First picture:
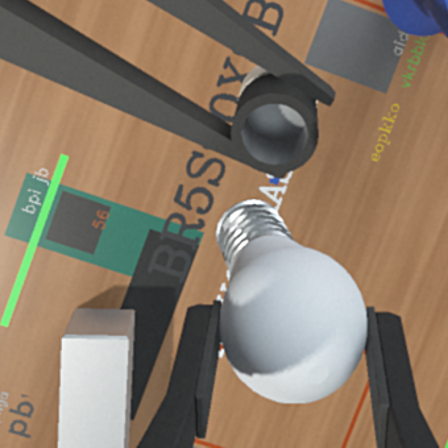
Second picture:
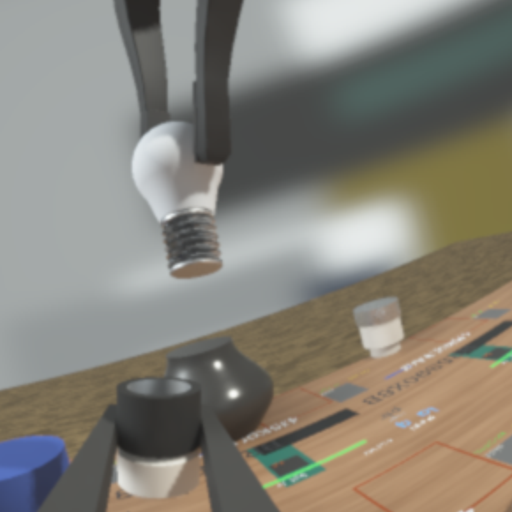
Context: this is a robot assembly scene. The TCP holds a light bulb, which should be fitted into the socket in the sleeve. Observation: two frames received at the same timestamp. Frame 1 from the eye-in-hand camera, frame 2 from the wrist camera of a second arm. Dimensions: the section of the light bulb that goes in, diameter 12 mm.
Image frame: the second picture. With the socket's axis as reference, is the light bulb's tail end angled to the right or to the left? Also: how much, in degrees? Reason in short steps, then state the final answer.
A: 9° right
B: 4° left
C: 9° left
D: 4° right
Leading end at (196, 271)
30 mm back along its center line: (174, 148)
If it were straight, that would be at (195, 132)
The difference has a component of 20.6 px to the left
At about 4.41 px/mm, that's 20.6 / 4.41 = 4.7 mm
Its tail end leans asin(4.7 / 30) = 9° that way, so its leading end points to the right
Answer: C
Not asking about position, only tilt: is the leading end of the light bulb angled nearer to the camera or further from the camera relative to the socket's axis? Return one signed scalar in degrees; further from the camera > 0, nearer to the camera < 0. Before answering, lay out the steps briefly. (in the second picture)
If it were straight, the light bulb would be seen about 89° from end-on
It's seen about 105° from end-on
Its tail end leans 105 - 89 = 16° further from the camera, so its leading end points nearer to the camera
Answer: -16
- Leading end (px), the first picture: (248, 228)
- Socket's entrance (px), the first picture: (274, 134)
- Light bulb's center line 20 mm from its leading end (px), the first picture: (282, 299)
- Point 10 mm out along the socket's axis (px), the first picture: (272, 155)
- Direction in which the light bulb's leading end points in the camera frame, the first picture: [-0.26, -0.32, 0.91]
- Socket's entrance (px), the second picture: (158, 386)
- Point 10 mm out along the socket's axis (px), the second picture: (158, 340)
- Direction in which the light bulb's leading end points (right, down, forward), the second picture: [0.14, 0.91, -0.40]
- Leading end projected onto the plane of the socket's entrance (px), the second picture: (196, 385)
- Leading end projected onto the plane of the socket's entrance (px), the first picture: (257, 165)
